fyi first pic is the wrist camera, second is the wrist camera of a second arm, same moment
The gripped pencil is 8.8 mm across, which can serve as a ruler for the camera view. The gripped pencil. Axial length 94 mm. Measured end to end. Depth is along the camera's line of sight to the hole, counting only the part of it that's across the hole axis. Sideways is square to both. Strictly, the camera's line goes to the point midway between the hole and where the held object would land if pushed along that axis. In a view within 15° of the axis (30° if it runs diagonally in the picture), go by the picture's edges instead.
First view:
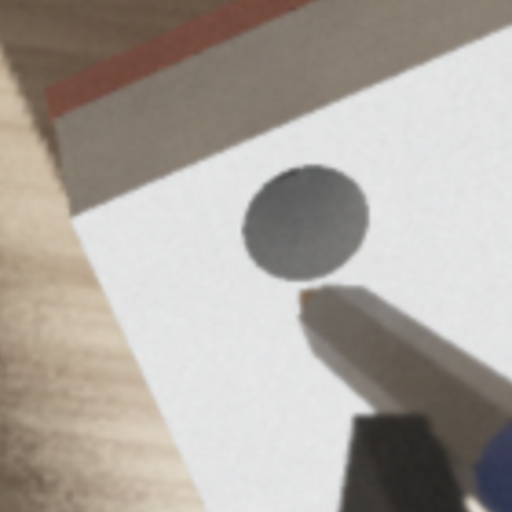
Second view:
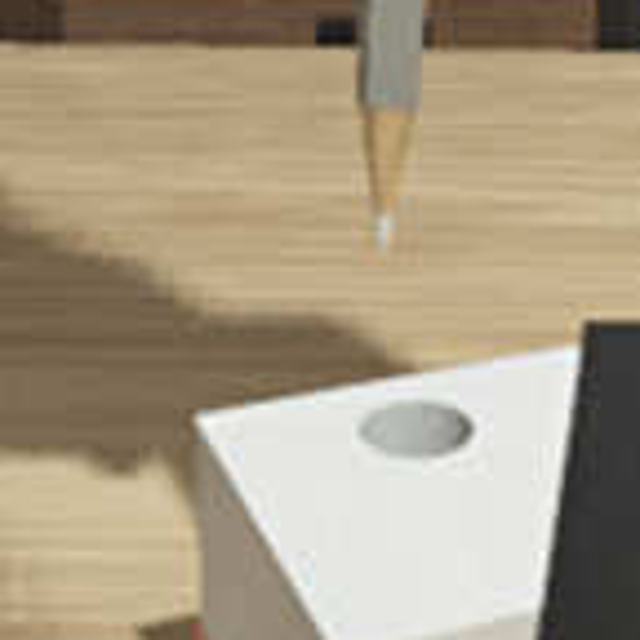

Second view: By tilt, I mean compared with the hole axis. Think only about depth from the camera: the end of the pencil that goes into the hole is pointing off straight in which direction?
Toward the camera
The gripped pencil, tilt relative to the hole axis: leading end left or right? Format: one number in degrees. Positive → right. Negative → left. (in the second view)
0
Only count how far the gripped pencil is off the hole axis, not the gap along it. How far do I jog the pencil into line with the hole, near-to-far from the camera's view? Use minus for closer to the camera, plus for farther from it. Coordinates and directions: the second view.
-4 mm
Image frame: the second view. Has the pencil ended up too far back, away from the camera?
Yes
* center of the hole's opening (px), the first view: (305, 224)
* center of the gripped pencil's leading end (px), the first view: (301, 292)
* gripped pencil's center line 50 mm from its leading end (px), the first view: (409, 375)
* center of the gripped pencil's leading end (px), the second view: (382, 250)
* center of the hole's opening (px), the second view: (417, 429)
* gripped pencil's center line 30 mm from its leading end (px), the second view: (390, 33)
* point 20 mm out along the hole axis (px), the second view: (421, 304)
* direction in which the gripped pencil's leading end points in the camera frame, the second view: [-0.06, 0.99, 0.10]
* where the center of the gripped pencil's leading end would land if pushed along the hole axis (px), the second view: (378, 415)
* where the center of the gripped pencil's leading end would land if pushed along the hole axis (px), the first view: (264, 200)
